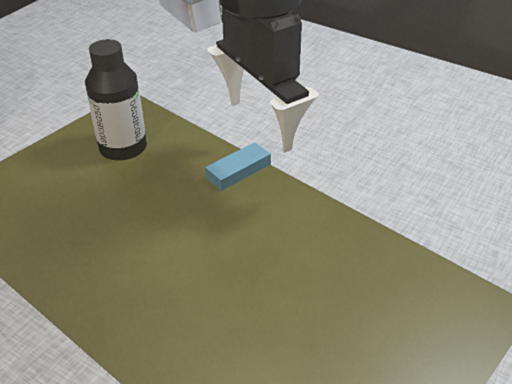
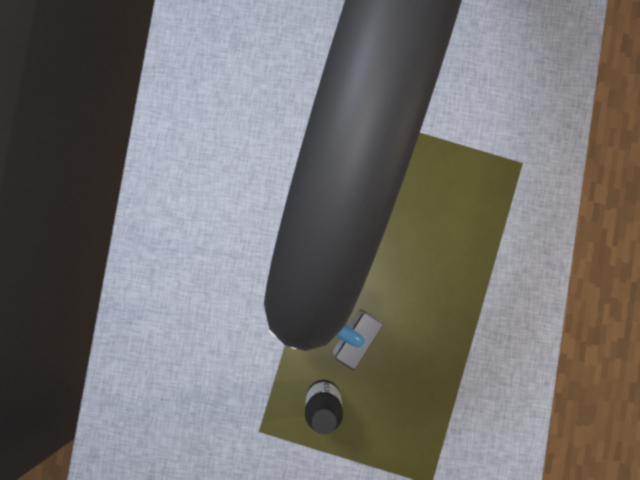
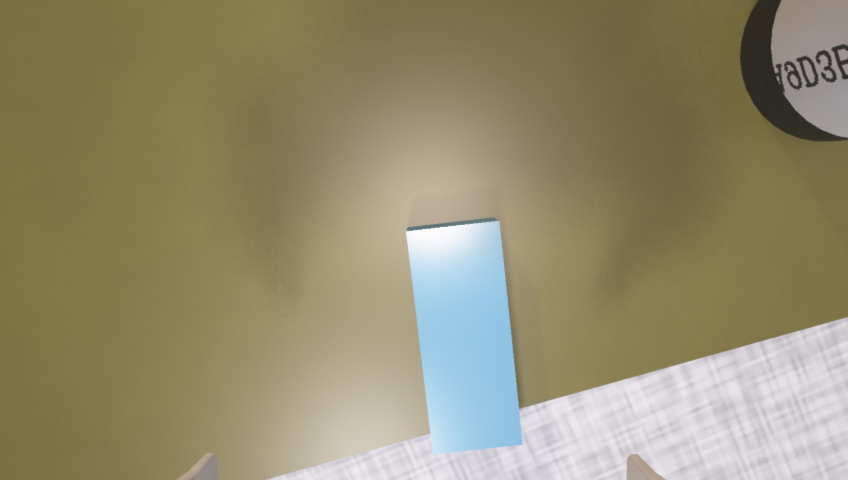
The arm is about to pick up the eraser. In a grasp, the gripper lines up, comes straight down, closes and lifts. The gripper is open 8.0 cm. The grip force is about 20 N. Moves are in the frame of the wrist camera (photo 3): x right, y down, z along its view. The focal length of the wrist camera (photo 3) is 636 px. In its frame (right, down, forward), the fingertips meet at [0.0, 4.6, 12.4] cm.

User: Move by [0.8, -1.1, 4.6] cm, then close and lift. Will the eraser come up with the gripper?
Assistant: Yes

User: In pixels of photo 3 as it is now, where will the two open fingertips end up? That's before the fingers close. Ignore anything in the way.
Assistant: [304, 367] and [603, 367]

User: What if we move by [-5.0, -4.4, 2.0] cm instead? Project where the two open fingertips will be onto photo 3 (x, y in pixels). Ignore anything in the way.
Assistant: [24, 245] and [376, 246]
